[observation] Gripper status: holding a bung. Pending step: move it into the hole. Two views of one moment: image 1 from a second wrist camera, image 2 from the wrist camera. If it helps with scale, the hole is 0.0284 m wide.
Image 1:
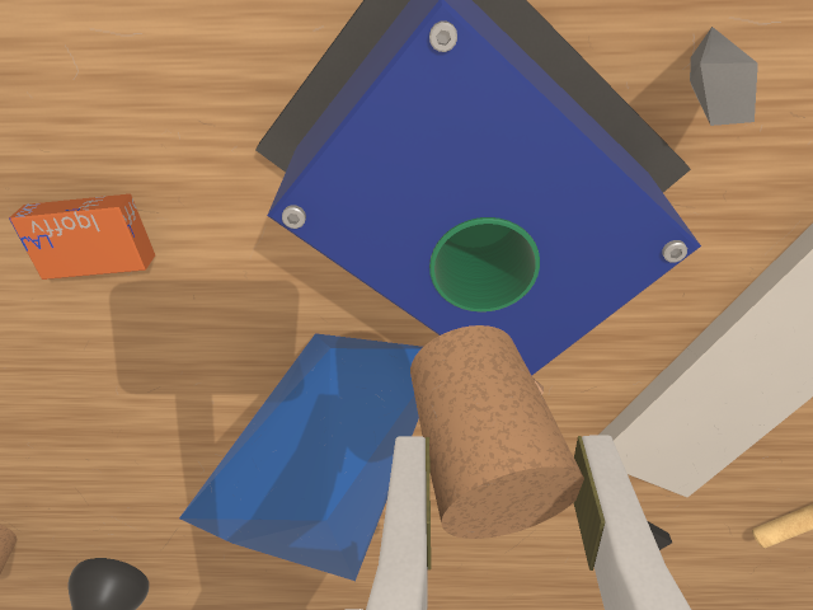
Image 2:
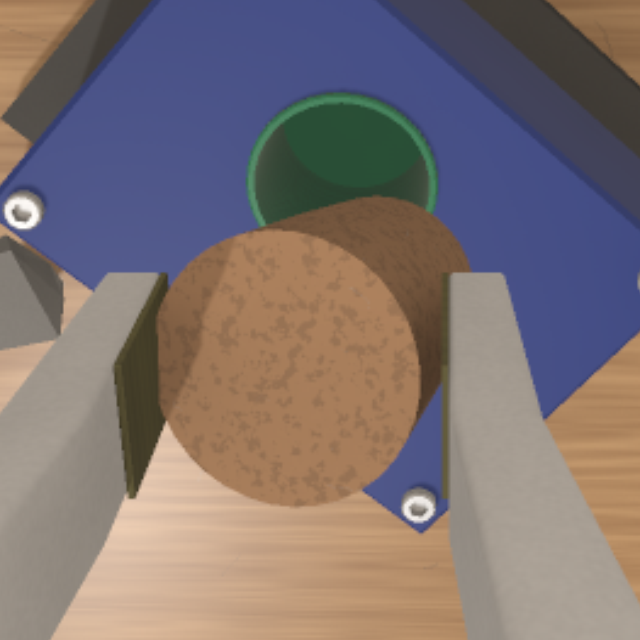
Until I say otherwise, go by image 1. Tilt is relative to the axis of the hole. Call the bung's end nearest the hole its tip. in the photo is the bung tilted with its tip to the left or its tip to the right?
left

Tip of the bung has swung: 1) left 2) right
1

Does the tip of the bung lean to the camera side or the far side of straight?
It leans to the camera side, by 14°.

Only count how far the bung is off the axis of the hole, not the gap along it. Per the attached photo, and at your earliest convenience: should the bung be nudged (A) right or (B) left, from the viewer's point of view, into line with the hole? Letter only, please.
A
